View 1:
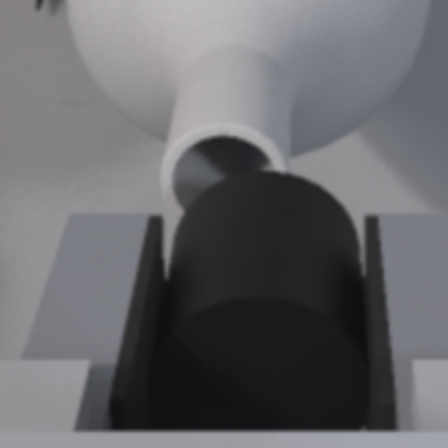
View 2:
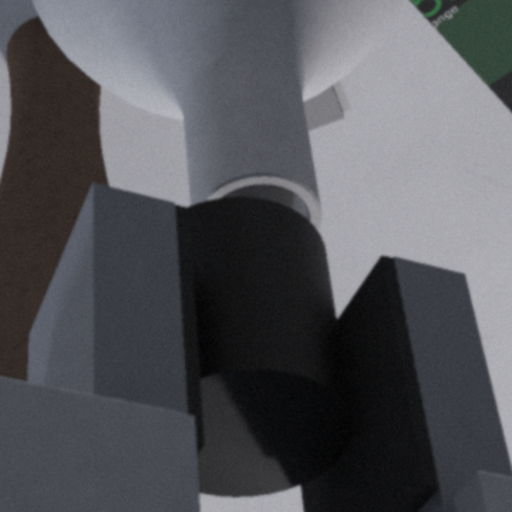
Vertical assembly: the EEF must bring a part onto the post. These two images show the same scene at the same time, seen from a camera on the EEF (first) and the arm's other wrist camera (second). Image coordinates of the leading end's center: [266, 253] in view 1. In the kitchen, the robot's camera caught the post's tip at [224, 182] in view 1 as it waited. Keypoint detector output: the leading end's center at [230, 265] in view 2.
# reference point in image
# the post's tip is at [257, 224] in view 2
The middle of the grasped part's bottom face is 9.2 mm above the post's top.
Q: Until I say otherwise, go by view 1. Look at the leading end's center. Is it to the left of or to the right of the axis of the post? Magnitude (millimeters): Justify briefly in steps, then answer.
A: Leading end at [266, 253], post at [224, 182]
Gap along the axis ≈ 9.2 mm
Pushed straight on, it lands at [269, 201]
Its miss has a component of 46.3 px to the right
Scale that way ≈ 9.87 px/mm
Offset = 46.3 / 9.87 = 4.7 mm
Answer: 4.7 mm right
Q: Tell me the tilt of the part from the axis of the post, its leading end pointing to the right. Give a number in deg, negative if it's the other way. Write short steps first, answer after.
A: Leading end at [266, 253]
20 mm back along its center line: [259, 393]
If it were straight, that would be at [258, 395]
The difference has a component of 0.3 px to the right
At about 12.51 px/mm, that's 0.3 / 12.51 = 0.0 mm
Its rear end leans asin(0.0 / 20) = 0° that way
Answer: 0
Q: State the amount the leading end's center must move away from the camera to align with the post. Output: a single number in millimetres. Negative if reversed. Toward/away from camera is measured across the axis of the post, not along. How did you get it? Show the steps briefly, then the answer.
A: View 1: leading end at [266, 253], post at [224, 182]
View 2: leading end at [230, 265], post at [257, 224]
Let g be the gap along the axis, d the offset away from view 1's camera, and s the offset to the right in view 1
s ≈ 4.7 mm
In view 1 it looks 6.0 mm out along the axis: 0.5 g + 0.86 d - 0.03 s = 6.0
In view 2 it looks 3.4 mm out along the axis: 0.69 g - 0.6 d - 0.4 s = 3.4
Solving: g = 9.2 mm, d = 1.8 mm
Answer: -1.8
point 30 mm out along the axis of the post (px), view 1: [200, 378]
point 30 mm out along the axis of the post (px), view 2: [287, 465]
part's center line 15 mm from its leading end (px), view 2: [242, 390]
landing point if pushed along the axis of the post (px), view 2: [223, 198]
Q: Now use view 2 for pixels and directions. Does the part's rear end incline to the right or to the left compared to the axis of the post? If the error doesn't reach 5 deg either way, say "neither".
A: neither
